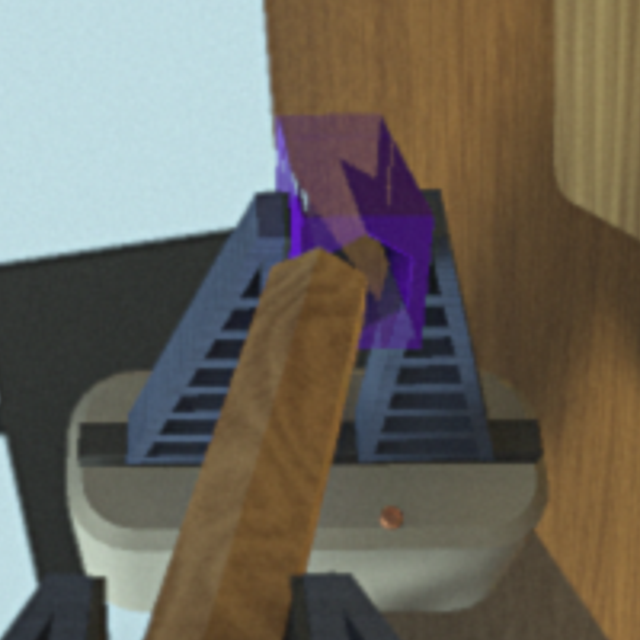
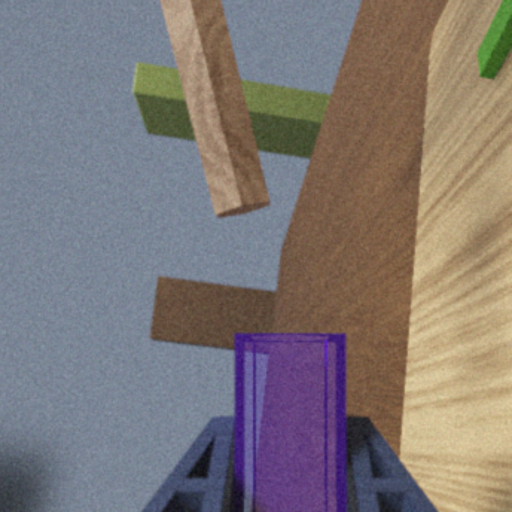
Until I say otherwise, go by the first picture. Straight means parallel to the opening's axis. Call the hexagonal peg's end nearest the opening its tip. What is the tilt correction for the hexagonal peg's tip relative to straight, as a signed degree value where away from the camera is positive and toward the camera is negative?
+6°
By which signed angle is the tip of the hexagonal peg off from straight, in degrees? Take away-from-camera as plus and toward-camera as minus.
-6°
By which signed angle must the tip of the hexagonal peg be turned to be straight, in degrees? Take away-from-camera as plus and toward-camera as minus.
+6°
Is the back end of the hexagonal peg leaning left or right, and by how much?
Left, 16°
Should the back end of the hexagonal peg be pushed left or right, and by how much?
Right, 16°
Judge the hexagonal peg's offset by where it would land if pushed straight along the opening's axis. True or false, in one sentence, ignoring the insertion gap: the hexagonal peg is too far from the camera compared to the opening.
False, it is not too far from the camera.
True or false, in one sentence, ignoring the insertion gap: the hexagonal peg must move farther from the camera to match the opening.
True, it must move farther from the camera.
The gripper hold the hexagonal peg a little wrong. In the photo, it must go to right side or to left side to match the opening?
Right side
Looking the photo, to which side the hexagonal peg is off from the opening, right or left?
Left
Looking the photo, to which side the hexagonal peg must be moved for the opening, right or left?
Right
